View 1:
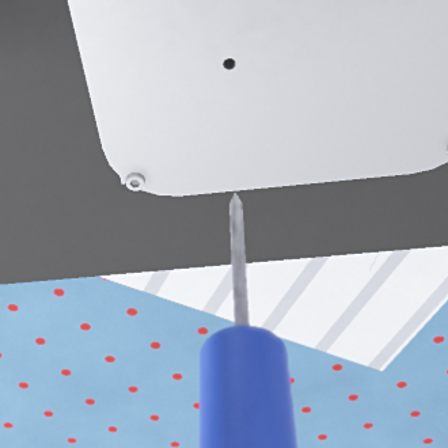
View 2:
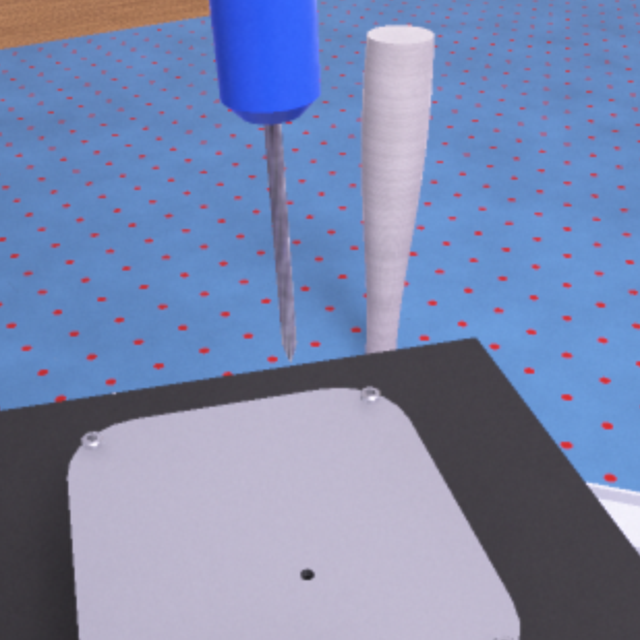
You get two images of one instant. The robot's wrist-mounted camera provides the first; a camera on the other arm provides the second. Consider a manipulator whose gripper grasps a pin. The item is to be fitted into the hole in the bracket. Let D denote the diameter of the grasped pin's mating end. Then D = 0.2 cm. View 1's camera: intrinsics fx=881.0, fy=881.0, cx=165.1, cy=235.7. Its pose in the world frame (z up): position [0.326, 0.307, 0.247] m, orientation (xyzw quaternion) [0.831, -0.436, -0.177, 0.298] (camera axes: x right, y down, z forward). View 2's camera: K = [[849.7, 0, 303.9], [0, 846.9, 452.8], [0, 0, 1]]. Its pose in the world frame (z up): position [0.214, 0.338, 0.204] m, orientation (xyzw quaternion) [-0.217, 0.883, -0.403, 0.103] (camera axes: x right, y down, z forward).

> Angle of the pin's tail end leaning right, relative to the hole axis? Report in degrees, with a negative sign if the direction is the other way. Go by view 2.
-3
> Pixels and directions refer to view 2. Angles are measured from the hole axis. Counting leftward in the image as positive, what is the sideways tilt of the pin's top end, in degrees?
3°
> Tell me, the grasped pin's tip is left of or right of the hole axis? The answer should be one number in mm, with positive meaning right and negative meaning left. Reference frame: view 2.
-2
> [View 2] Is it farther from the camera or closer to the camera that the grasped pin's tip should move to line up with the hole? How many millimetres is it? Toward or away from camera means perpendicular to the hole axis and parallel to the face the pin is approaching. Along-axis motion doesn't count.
0 mm
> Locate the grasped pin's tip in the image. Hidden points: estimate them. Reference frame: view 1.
(235, 193)
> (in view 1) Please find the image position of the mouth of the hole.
(229, 64)
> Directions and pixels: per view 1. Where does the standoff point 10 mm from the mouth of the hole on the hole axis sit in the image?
(230, 90)
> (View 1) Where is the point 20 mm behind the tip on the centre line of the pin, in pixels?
(239, 277)
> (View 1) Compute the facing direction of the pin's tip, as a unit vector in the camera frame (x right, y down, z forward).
[0.03, -0.61, 0.79]
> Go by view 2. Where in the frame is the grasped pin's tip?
(290, 361)
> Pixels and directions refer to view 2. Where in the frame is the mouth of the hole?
(307, 574)
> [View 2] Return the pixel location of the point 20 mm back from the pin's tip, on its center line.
(280, 225)
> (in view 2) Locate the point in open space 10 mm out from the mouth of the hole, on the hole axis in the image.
(307, 534)
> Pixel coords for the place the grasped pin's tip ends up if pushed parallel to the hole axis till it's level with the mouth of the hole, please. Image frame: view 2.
(295, 576)
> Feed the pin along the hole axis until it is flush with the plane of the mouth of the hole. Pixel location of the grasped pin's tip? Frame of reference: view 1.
(229, 54)
